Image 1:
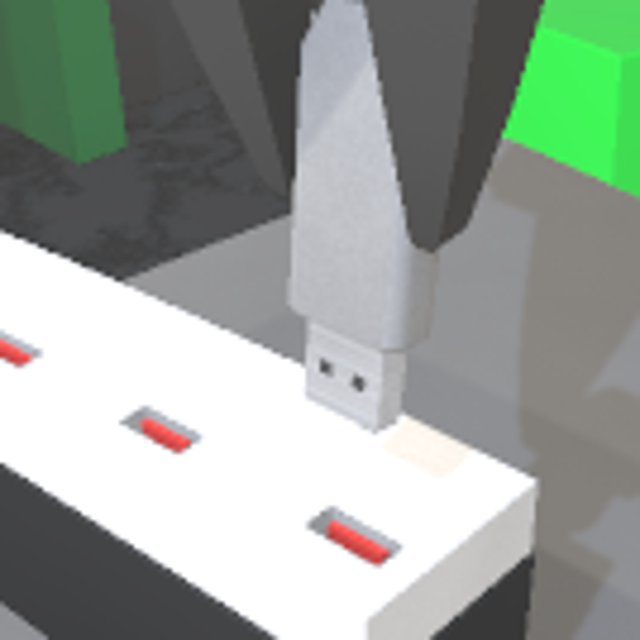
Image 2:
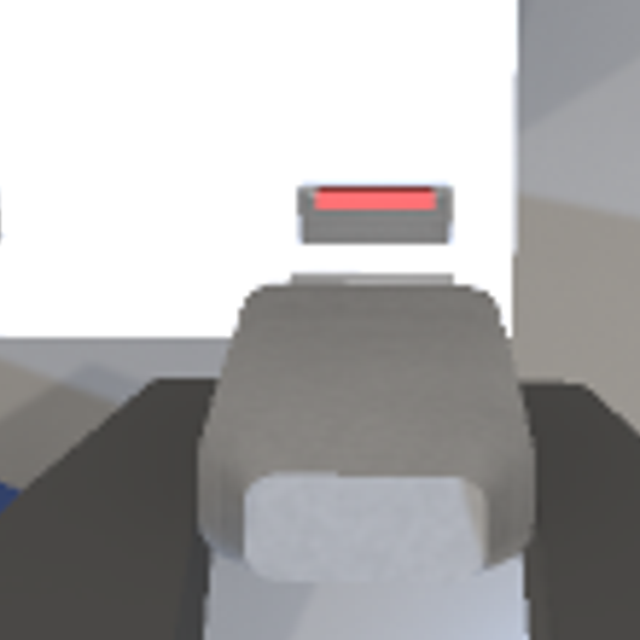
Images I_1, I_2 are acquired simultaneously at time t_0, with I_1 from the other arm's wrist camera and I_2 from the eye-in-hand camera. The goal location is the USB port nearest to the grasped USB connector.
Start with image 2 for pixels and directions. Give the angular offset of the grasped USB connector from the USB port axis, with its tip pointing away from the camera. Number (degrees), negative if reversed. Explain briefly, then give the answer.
If it were straight, the grasped USB connector would be seen about 21° from end-on
It's seen about 13° from end-on
Its rear end leans 21 - 13 = 8° toward the camera, so its tip points away from the camera
Answer: 8
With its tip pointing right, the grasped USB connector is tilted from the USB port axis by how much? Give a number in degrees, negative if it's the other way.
0
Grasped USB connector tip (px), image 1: [350, 411]
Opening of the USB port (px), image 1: [353, 536]
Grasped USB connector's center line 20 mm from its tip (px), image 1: [363, 260]
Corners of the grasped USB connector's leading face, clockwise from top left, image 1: [302, 398], [327, 387], [400, 424], [375, 436]
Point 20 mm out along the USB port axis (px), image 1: [351, 411]
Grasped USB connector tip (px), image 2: [371, 301]
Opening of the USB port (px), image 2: [375, 214]
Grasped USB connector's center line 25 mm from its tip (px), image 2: [369, 393]
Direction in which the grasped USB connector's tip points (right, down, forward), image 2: [-0.01, -0.13, 0.99]
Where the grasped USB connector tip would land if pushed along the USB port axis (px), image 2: [372, 212]
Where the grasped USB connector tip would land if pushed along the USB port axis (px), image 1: [353, 534]
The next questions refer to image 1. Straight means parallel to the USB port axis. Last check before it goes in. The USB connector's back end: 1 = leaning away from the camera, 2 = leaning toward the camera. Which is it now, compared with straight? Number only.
1
